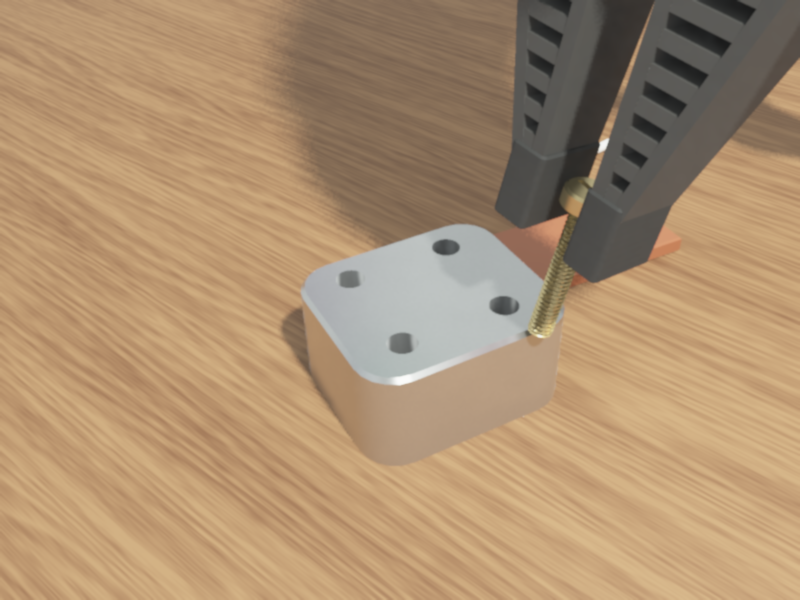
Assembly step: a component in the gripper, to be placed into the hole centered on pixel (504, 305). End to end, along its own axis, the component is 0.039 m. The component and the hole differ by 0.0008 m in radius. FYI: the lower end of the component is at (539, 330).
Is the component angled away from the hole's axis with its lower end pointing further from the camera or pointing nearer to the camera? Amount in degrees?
nearer, 3°
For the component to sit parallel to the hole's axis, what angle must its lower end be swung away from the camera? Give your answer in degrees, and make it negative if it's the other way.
3
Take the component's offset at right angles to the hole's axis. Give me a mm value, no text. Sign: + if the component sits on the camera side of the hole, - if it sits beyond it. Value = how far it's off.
9.0
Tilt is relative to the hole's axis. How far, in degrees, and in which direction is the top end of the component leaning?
12° to the right
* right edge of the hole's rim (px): (519, 306)
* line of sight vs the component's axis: 54°
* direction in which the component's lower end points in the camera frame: [-0.18, 0.78, 0.60]
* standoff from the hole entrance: 0.7 mm
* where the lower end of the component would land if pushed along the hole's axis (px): (539, 332)
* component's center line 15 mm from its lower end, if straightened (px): (544, 279)
